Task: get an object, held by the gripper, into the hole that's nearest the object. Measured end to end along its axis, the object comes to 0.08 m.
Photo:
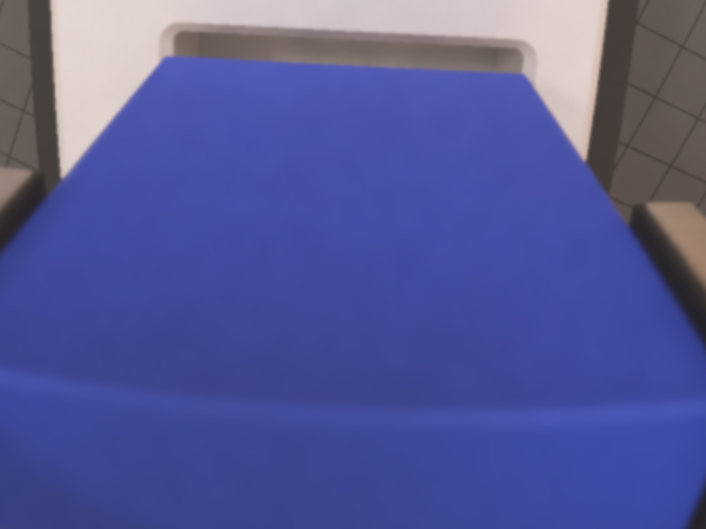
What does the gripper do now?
It's lined up and straight, so guide it straight in.
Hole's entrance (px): (345, 102)
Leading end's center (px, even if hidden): (342, 119)
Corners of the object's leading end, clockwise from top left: (168, 59), (521, 77), (509, 175), (170, 157)
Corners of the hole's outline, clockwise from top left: (170, 33), (527, 51), (513, 165), (172, 148)
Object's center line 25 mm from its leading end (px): (339, 185)
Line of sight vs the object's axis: 20°
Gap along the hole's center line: 7.6 mm
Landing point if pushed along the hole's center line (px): (343, 104)
